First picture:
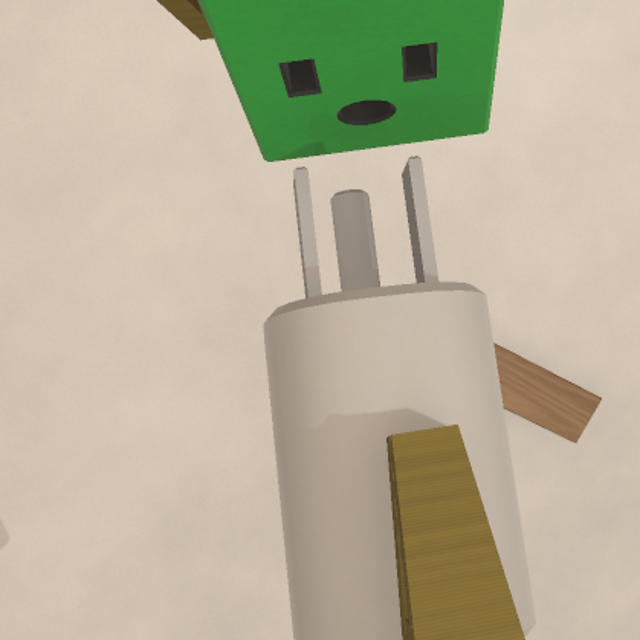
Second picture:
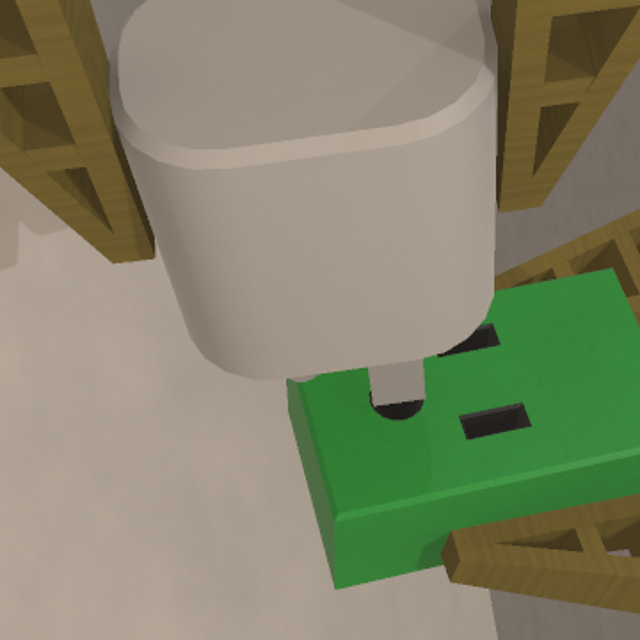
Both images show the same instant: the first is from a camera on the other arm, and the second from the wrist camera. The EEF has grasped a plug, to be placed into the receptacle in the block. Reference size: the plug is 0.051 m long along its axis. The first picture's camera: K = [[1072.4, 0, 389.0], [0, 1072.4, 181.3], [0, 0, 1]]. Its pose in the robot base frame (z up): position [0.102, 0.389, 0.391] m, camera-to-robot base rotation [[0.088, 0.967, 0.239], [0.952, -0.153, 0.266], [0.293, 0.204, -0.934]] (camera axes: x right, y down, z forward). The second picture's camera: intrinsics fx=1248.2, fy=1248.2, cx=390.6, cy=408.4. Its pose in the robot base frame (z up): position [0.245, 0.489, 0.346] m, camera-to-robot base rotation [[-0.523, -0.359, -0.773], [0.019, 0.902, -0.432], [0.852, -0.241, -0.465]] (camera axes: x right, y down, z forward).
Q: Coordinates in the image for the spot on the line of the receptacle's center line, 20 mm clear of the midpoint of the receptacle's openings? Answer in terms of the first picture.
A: [386, 264]
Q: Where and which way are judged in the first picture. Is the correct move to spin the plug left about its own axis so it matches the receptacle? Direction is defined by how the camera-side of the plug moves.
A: Yes
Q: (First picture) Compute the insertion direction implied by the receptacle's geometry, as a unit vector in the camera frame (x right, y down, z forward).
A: [-0.13, -0.93, 0.34]
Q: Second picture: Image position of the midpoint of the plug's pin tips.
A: [350, 360]
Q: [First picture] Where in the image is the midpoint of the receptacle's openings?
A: [363, 91]
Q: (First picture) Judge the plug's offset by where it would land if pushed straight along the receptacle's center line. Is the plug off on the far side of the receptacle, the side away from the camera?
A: Yes
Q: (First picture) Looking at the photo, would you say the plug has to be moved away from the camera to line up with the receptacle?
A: No
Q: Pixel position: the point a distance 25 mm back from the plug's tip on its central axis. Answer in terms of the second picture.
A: [329, 231]
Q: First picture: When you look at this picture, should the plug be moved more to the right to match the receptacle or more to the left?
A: right
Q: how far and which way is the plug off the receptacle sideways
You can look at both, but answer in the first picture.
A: 2.5 mm left
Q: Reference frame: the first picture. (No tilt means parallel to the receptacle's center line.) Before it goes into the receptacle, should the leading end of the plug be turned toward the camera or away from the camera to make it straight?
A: away
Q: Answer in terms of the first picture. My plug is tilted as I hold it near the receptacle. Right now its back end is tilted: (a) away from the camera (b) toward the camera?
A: a
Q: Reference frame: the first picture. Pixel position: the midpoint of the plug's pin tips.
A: [352, 180]
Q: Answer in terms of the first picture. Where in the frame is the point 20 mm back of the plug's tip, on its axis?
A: [373, 349]
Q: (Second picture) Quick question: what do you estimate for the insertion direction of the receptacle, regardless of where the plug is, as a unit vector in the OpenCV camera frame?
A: [-0.03, 0.53, 0.85]
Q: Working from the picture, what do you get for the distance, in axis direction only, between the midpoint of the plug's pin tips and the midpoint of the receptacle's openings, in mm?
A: 6.1 mm
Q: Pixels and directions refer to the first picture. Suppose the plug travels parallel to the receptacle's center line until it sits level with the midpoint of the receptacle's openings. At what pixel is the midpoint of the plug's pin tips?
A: [346, 133]
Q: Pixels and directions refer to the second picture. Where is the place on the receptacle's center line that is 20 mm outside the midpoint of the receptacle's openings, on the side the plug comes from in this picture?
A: [453, 291]
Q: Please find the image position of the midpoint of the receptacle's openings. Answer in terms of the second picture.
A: [441, 387]
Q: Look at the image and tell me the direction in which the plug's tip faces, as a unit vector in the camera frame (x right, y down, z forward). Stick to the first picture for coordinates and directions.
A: [-0.13, -0.96, 0.25]
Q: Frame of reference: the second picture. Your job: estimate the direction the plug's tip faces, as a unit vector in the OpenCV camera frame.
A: [0.06, 0.51, 0.86]
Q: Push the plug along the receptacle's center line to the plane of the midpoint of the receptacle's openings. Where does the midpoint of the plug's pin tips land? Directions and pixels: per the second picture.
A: [350, 387]
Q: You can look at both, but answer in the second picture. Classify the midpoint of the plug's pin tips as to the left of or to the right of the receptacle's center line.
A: Left
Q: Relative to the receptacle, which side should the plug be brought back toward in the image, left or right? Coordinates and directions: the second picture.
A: Right
